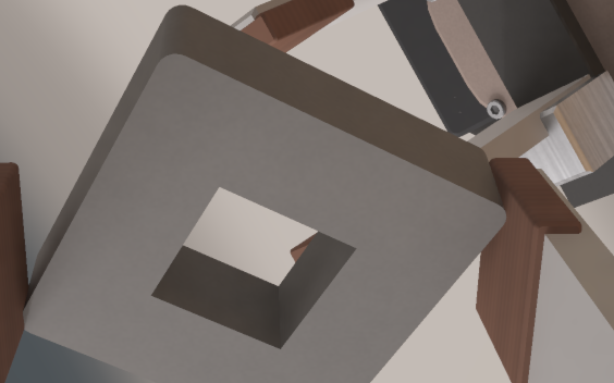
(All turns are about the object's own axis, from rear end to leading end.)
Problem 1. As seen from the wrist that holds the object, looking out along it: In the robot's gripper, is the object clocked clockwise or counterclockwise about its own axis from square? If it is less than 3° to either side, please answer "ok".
Clockwise

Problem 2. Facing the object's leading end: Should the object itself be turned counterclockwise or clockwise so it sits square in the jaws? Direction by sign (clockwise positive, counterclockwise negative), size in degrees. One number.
28
